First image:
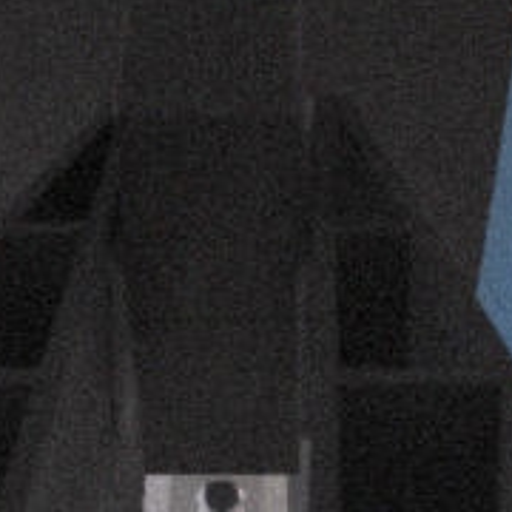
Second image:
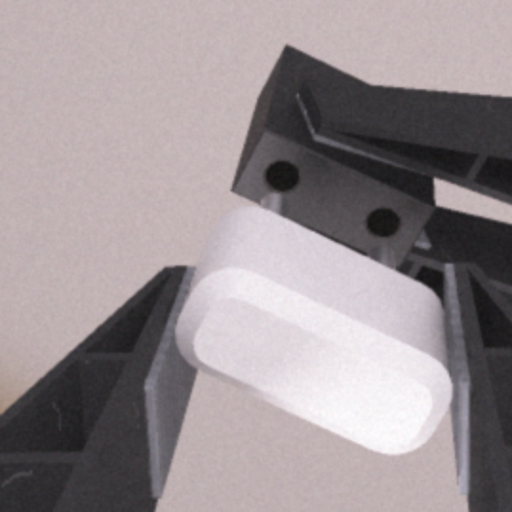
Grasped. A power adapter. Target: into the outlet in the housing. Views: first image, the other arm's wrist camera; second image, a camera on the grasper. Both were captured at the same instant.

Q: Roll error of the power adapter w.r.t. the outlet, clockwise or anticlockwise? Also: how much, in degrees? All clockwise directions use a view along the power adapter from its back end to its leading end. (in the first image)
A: clockwise, 1°

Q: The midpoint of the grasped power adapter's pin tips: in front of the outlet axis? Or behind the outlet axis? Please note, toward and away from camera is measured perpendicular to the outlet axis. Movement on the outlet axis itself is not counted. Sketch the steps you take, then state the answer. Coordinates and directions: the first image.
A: The first image: leading end at (225, 408), outlet at (230, 327)
The second image: leading end at (328, 230), outlet at (333, 200)
Let g be the gap along the axis, d the offset away from the first image's camera, and s the offset to the right in the first image
s ≈ -0.9 mm
In the first image it looks 7.5 mm out along the axis: 0.64 g - 0.77 d = 7.5
In the second image it looks -0.2 mm across the axis (right is positive): -0.9 d - 0.43 s = -0.2
Solving: g = 12.5 mm, d = 0.7 mm
Final answer: behind

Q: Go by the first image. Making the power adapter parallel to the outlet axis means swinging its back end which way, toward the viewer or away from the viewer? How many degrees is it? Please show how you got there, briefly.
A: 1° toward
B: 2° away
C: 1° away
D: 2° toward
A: Leading end at (225, 408)
10 mm back along its center line: (219, 470)
If it were straight, that would be at (228, 472)
The difference has a component of 3.0 px away from the viewer
At about 8.59 px/mm, that's 3.0 / 8.59 = 0.3 mm
Its back end leans asin(0.3 / 10) = 2° that way, so its leading end points toward the viewer
Final answer: D

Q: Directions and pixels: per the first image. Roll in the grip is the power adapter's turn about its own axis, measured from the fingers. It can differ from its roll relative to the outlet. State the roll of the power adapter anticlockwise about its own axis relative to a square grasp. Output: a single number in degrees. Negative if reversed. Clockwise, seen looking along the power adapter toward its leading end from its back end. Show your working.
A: Across its leading end, its midline runs from (203, 407) to (246, 409)
Square in the fingers, that would run from (206, 399) to (244, 418)
So it's rolled about 28° clockwise
Final answer: -28

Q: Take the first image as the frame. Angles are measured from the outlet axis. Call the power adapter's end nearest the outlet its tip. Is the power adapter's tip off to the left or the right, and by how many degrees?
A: The right, 5°

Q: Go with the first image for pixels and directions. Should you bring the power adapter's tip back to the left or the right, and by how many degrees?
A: The left, 5°

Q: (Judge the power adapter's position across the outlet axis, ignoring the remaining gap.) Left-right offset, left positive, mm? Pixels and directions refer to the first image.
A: 0.9 mm

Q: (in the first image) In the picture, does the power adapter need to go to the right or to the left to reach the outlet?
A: It needs to go to the right.
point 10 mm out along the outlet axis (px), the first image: (233, 397)
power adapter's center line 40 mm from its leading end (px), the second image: (315, 357)
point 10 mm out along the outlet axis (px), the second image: (330, 229)
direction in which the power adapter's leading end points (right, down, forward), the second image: [-0.01, -0.26, 0.97]
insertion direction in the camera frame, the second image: [0.00, -0.34, 0.94]
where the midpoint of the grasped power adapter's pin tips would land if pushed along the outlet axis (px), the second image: (332, 194)
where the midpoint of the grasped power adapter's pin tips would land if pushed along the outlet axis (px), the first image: (221, 322)
